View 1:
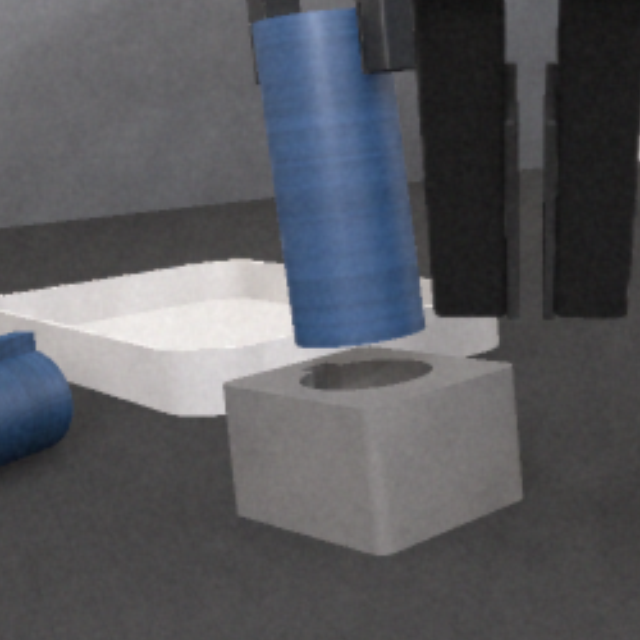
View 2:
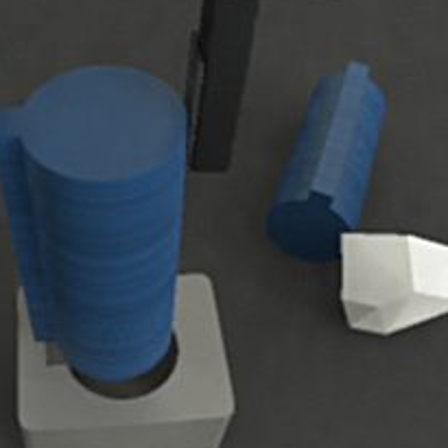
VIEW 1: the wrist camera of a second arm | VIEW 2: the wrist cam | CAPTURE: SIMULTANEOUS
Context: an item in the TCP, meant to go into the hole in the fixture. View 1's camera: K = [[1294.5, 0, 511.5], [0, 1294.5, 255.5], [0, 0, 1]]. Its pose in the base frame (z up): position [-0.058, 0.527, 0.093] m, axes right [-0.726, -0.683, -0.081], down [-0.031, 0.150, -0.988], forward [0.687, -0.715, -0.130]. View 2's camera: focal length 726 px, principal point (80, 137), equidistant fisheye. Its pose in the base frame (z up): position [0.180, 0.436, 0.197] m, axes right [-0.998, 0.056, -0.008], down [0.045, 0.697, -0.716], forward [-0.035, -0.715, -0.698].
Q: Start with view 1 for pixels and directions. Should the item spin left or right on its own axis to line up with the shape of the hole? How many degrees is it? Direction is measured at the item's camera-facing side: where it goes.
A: 4° right
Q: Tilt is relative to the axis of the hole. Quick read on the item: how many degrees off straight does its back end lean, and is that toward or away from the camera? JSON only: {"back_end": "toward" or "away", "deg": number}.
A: {"back_end": "away", "deg": 2}
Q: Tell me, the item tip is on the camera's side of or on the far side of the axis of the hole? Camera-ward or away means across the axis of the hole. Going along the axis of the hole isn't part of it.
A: far side
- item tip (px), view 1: (360, 335)
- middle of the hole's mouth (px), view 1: (366, 374)
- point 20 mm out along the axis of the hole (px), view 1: (357, 286)
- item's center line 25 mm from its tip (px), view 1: (346, 226)
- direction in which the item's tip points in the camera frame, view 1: [0.12, 0.99, 0.10]
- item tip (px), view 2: (113, 327)
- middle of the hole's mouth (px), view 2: (121, 348)
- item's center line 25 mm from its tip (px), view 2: (110, 271)
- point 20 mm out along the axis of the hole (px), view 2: (124, 307)
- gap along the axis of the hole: 8.5 mm
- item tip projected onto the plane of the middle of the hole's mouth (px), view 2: (112, 344)
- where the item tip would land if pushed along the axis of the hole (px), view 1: (364, 371)
